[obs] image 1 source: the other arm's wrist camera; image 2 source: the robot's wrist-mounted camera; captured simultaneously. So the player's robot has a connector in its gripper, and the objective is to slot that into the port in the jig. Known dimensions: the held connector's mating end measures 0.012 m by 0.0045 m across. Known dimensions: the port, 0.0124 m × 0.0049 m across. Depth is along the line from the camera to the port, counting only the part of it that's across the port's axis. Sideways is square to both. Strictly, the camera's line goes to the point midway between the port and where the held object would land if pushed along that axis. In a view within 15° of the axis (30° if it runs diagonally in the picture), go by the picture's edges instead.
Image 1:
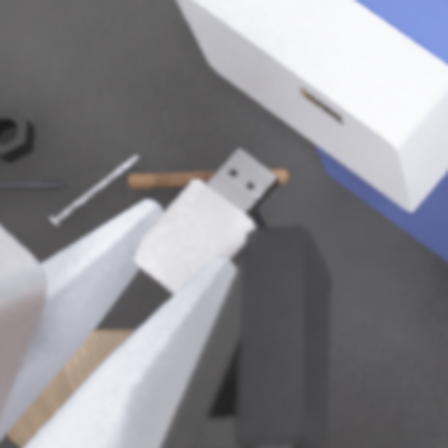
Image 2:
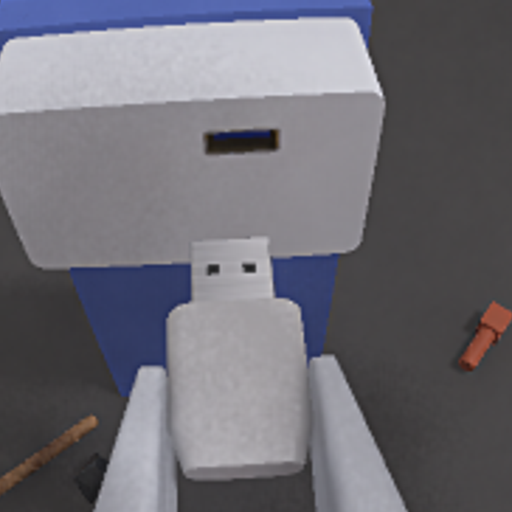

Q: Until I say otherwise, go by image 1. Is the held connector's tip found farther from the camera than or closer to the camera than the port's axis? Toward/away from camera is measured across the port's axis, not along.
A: Farther
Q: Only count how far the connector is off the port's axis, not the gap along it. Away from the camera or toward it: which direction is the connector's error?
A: Away from the camera.
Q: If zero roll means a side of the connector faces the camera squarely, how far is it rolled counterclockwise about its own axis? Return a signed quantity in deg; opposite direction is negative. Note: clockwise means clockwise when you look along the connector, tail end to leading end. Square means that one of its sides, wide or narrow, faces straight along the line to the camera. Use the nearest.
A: 24
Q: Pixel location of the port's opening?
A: [321, 105]
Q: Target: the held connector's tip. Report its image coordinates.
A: [259, 165]
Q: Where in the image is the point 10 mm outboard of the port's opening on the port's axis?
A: [294, 136]
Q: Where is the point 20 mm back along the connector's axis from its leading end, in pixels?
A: [203, 228]
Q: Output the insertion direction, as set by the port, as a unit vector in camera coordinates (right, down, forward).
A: [0.60, -0.76, 0.25]
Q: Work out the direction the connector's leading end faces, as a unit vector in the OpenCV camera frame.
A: [0.60, -0.76, 0.25]
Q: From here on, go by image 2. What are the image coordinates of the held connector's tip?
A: [230, 247]
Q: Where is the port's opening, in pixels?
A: [242, 141]
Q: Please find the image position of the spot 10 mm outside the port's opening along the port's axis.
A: [245, 184]
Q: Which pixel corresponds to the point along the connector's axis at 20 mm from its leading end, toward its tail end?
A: [237, 362]
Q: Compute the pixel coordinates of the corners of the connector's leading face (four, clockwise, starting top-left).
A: [190, 240], [268, 236], [268, 253], [192, 258]
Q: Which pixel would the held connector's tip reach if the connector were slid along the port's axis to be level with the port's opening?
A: [224, 157]
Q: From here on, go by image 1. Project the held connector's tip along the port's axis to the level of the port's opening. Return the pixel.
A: [314, 104]
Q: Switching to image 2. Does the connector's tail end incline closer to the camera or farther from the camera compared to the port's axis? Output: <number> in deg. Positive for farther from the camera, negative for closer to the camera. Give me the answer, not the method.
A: 0
